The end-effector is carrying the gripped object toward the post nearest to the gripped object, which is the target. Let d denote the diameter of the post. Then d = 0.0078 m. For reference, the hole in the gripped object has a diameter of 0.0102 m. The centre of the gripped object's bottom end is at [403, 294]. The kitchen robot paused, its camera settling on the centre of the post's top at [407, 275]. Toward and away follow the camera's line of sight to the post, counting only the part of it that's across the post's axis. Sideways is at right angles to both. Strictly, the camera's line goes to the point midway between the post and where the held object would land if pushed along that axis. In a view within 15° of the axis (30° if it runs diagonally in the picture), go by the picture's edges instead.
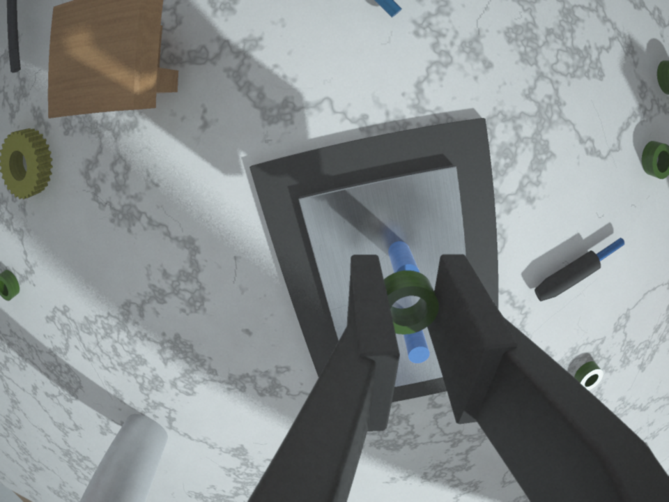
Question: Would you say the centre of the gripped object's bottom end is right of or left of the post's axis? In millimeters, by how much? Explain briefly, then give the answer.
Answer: Leading end at [403, 294], post at [407, 275]
Gap along the axis ≈ 11.7 mm
Pushed straight on, it lands at [398, 275]
Its miss has a component of 8.9 px left
Scale that way ≈ 3.22 px/mm
Offset = 8.9 / 3.22 = 2.8 mm
Answer: Left, 2.8 mm
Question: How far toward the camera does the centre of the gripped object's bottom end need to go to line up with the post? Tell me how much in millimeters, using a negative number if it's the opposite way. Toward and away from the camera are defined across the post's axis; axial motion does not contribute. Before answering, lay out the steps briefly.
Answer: Leading end at [403, 294], post at [407, 275]
Gap along the axis ≈ 11.7 mm
Pushed straight on, it lands at [398, 275]
Its miss has a component of 3.5 px toward the camera
Scale that way ≈ 2.83 px/mm
Offset = 3.5 / 2.83 = 1.2 mm
Answer: -1.2
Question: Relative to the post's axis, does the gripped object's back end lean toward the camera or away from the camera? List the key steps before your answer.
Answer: If it were straight, the gripped object would be seen about 32° from end-on
It's seen about 38° from end-on
Its back end leans 38 - 32 = 6° away from the camera, so its leading end points toward the camera
Answer: Away
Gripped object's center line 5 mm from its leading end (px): [407, 305]
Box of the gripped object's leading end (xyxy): [375, 269, 432, 316]
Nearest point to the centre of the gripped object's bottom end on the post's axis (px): [414, 294]
